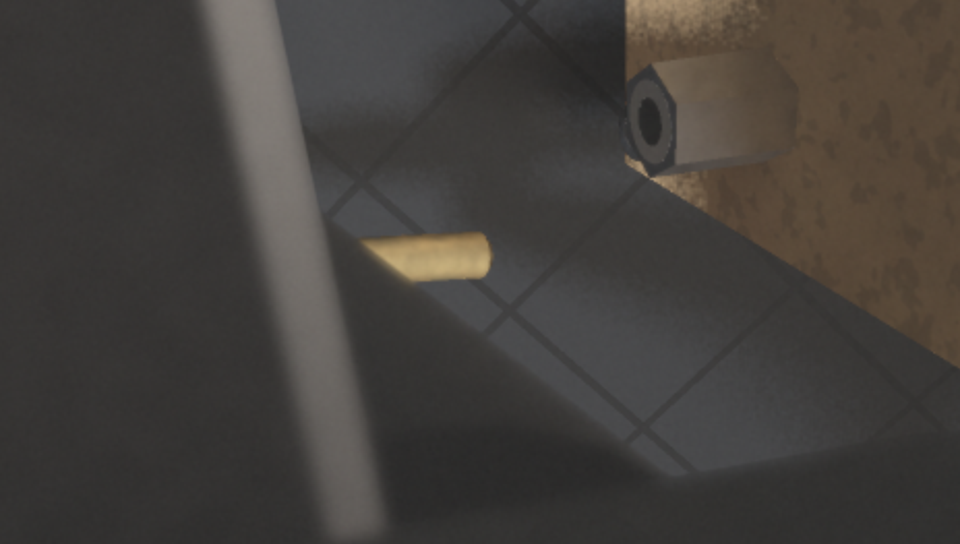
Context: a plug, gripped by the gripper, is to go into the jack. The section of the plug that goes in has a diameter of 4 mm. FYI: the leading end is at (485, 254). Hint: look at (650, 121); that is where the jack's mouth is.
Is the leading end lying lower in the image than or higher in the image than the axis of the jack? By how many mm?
9.4 mm lower
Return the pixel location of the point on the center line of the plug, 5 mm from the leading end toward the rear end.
(431, 257)
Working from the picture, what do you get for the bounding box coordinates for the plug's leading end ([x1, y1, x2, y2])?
[478, 238, 493, 270]
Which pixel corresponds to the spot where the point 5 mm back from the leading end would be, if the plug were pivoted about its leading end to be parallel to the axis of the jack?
(428, 262)
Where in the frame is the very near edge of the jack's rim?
(661, 118)
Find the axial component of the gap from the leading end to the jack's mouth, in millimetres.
16.4
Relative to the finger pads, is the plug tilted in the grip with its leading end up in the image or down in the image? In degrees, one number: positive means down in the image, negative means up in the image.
14.3
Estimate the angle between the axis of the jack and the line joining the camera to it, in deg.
64.8
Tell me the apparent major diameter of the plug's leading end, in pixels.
32
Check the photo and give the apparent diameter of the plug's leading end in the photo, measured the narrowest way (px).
15
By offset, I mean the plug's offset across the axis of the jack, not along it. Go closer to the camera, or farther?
Farther.
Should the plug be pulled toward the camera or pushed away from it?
pushed
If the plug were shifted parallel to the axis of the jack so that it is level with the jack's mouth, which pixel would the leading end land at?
(670, 227)
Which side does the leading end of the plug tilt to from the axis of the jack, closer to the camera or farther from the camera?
Farther
